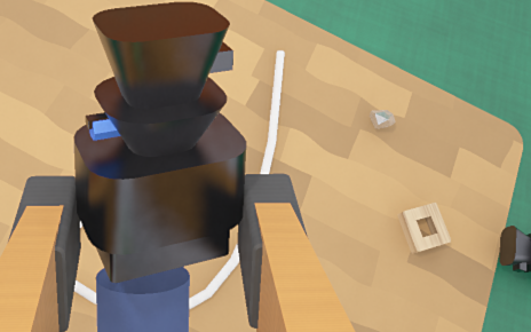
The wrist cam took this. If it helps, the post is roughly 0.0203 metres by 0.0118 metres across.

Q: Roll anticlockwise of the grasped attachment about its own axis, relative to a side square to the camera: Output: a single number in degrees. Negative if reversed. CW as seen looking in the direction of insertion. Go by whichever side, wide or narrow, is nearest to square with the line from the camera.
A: 19
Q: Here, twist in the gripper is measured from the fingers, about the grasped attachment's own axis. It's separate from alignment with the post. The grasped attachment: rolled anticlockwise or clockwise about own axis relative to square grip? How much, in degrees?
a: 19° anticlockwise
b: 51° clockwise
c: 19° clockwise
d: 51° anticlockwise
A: a
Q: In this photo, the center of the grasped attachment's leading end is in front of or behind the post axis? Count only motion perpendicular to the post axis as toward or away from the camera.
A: in front
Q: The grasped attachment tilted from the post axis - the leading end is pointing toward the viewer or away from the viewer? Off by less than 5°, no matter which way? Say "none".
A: none
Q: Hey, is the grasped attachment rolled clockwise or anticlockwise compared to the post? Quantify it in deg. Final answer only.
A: 19° anticlockwise
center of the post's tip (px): [143, 276]
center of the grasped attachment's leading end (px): [159, 245]
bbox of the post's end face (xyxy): [96, 259, 189, 294]
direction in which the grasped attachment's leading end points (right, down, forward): [-0.03, 0.95, 0.32]
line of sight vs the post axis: 53°
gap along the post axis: 9.8 mm
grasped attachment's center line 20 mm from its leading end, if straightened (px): [159, 159]
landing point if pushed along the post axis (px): [159, 285]
